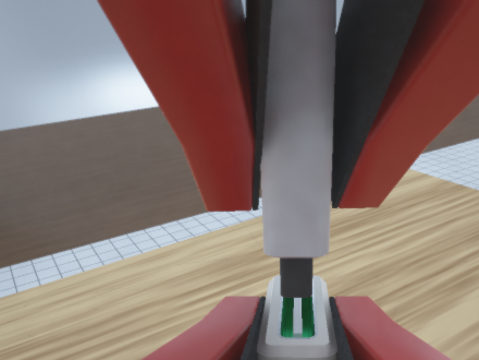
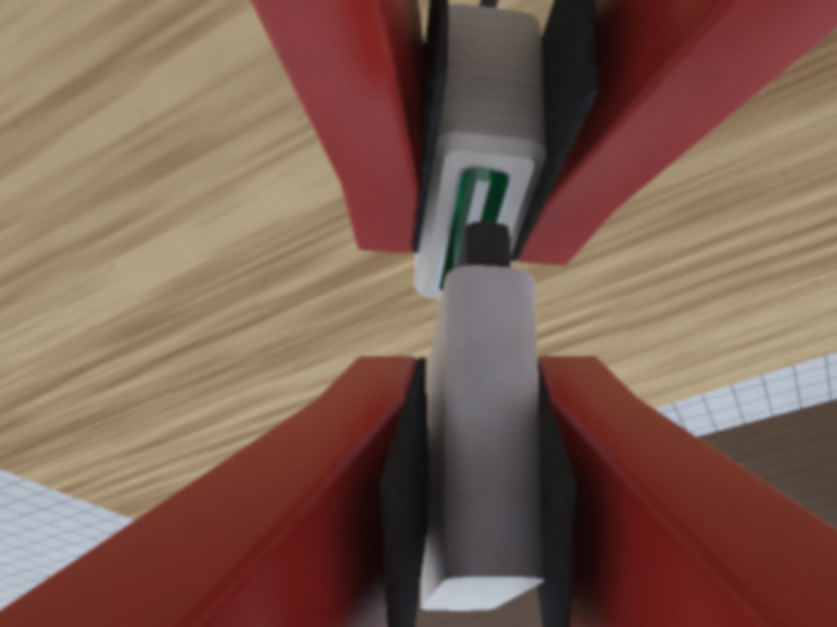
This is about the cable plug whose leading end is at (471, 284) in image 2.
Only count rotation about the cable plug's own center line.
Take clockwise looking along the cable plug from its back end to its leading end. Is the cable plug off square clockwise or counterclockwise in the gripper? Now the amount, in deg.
8 degrees clockwise
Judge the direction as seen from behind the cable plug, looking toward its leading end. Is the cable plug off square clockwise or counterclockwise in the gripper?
clockwise
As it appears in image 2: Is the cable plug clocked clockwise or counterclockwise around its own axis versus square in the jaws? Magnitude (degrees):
8 degrees clockwise
